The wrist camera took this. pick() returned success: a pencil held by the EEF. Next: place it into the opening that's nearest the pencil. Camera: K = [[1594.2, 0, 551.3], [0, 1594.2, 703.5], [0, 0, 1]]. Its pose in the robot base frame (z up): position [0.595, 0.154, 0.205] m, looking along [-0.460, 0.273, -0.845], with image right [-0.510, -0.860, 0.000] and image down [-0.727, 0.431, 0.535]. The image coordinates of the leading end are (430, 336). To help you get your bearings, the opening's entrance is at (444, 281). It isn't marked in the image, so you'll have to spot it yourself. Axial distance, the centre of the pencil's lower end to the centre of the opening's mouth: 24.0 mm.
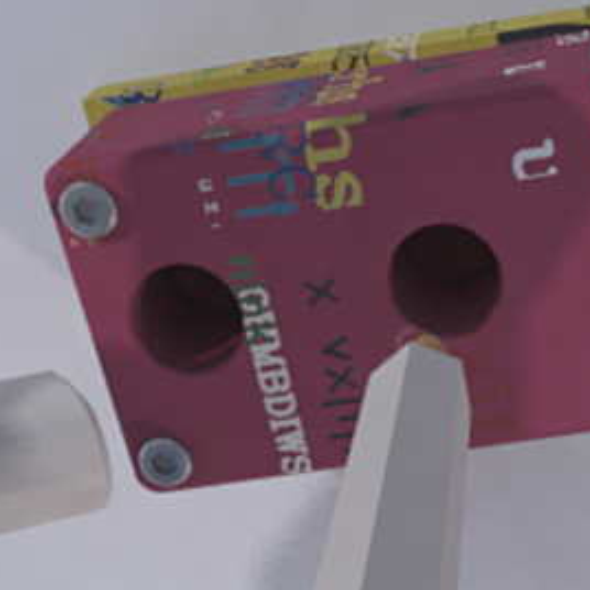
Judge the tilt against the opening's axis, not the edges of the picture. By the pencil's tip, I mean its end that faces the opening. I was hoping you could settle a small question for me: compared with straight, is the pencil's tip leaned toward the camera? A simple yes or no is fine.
No
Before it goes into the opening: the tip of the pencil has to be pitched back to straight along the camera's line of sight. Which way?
Toward the lens
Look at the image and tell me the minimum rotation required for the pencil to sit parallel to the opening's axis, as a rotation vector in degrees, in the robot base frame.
[-3, -3, 0]
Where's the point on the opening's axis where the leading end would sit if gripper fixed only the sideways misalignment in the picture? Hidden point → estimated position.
(432, 347)
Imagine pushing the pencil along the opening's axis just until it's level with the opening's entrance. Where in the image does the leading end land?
(442, 271)
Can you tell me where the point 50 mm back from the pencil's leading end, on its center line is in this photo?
(404, 496)
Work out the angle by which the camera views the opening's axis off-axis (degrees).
17.8 deg
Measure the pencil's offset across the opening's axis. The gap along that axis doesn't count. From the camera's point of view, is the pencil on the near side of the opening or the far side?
The near side.
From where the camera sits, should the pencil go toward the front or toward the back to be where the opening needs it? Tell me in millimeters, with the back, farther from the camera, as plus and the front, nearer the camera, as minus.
+1.1 mm
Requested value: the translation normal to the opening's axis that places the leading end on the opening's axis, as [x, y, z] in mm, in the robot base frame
[-1.1, 0.4, 0.0]
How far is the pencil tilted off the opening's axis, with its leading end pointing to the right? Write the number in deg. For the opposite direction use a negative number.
-0.4
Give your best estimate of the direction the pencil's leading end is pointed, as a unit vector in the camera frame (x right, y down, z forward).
[-0.02, -0.47, 0.88]
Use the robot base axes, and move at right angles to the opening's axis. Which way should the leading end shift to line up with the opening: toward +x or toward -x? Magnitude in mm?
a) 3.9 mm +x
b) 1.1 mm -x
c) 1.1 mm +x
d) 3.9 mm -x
b
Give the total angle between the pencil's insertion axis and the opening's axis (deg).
4.3 deg
